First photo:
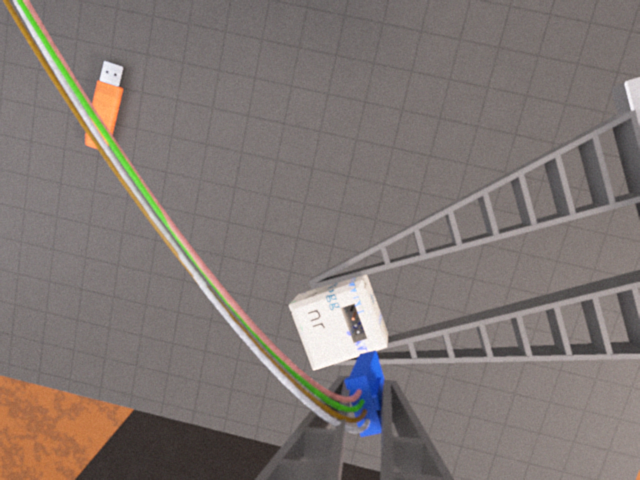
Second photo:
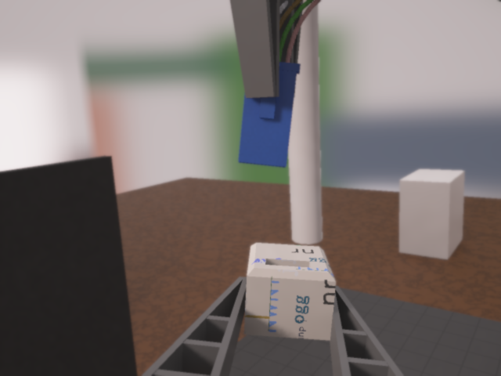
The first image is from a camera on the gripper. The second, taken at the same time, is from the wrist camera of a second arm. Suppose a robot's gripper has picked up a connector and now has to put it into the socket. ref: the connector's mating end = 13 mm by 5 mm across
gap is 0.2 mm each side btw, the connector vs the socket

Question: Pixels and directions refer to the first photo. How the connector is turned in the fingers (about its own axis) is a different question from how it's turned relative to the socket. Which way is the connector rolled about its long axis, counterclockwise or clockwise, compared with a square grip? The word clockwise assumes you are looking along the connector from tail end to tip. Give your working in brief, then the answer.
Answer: Across its tip, its midline runs from (365, 374) to (382, 370)
Square in the fingers, that would run from (365, 371) to (382, 373)
So it's rolled about 20° counterclockwise
So: counterclockwise
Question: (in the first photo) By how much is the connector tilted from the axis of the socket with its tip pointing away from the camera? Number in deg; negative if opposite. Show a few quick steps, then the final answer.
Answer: Tip at (373, 372)
20 mm back along its center line: (366, 396)
If it were straight, that would be at (370, 399)
The difference has a component of 1.8 px toward the camera
At about 3.72 px/mm, that's 1.8 / 3.72 = 0.5 mm
Its tail end leans asin(0.5 / 20) = 1° that way, so its tip points away from the camera
So: 1
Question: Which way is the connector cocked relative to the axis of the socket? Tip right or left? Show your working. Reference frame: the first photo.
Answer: Tip at (373, 372)
20 mm back along its center line: (366, 396)
If it were straight, that would be at (370, 399)
The difference has a component of 4.2 px left
At about 3.94 px/mm, that's 4.2 / 3.94 = 1.1 mm
Its tail end leans asin(1.1 / 20) = 3° that way, so its tip points right
So: right
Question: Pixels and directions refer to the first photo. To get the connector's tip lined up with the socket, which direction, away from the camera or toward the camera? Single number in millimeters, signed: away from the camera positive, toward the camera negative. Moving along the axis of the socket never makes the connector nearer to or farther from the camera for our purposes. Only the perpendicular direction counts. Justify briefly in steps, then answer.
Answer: The first photo: tip at (373, 372), socket at (354, 323)
The second photo: tip at (262, 164), socket at (287, 262)
Let g be the gap along the axis, d the offset away from the first photo's camera, and s the offset to the right in the first photo
s ≈ 9.5 mm
In the first photo it looks 11.7 mm out along the axis: 0.27 g + 0.96 d - 0.09 s = 11.7
In the second photo it looks 26.0 mm out along the axis: 0.94 g + 0.16 d - 0.3 s = 26.0
Solving: g = 29.9 mm, d = 4.7 mm
So: -4.7
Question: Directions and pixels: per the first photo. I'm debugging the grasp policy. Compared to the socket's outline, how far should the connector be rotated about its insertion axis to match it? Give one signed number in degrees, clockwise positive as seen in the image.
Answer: -4°
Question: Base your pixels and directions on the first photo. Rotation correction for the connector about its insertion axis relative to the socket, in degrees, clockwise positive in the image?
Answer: -4
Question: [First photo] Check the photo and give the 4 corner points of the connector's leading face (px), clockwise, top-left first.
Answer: (359, 353), (375, 349), (388, 391), (371, 395)
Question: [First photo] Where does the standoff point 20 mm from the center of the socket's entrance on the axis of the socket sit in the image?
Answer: (348, 339)
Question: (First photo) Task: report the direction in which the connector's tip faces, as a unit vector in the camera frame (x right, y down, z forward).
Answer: [0.20, -0.07, 0.98]
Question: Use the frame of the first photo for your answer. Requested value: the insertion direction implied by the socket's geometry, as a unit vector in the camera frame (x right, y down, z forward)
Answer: [0.15, -0.10, 0.98]
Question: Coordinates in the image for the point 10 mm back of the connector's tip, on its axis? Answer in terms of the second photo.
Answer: (266, 127)
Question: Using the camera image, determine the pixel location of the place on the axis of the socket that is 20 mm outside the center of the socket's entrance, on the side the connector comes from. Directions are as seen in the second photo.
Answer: (292, 197)
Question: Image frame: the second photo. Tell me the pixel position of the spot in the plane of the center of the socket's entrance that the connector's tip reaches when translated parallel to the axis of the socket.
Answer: (257, 267)
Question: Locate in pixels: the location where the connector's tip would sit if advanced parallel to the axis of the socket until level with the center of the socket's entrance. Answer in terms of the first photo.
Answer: (377, 343)
